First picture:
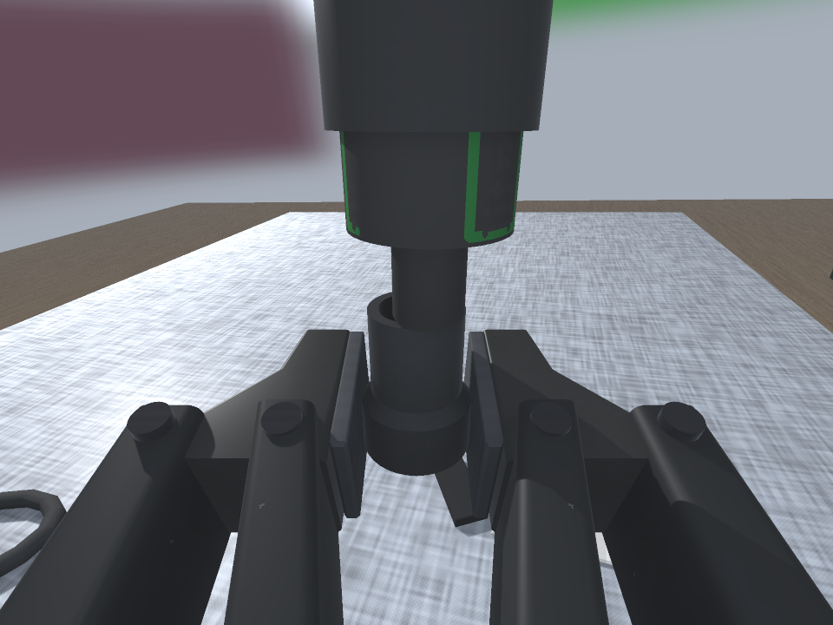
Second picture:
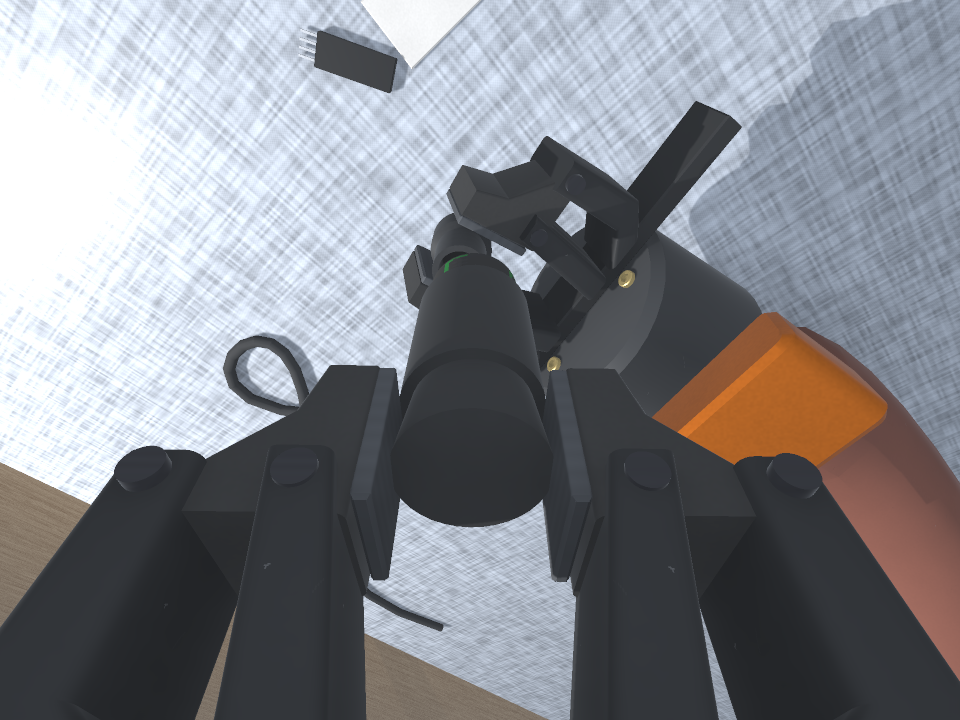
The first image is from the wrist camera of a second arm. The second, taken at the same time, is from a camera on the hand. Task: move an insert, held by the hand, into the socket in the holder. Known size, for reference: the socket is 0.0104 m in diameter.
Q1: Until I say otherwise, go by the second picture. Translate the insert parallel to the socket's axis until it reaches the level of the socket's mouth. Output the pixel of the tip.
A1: (474, 273)
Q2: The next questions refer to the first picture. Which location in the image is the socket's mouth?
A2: (416, 307)
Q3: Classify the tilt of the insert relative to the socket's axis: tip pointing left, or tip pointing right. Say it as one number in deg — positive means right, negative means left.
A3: 0
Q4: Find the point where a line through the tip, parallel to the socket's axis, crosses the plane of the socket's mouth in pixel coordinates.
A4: (428, 317)
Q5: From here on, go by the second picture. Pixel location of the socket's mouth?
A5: (459, 271)
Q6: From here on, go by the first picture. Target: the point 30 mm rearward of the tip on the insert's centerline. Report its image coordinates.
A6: (432, 41)
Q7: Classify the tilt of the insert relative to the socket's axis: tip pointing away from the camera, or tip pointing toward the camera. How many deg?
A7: 0 degrees
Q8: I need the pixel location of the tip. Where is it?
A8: (428, 316)
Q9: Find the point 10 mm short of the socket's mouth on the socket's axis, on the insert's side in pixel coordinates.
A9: (416, 234)
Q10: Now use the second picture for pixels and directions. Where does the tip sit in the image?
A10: (474, 273)
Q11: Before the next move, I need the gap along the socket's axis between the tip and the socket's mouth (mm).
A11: 0.2 mm
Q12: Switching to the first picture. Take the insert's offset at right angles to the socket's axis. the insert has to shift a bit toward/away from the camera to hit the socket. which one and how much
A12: away, 3.3 mm
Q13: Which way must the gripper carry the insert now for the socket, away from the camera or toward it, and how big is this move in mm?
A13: Away from the camera, 3.3 mm.
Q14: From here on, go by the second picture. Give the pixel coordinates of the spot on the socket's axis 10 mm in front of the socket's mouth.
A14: (458, 289)
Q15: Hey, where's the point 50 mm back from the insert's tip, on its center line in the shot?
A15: (472, 400)
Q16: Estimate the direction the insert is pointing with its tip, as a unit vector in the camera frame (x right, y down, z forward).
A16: [0.00, -0.54, 0.84]
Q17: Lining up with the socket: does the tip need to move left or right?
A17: Left
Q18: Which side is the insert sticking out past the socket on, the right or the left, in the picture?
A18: right
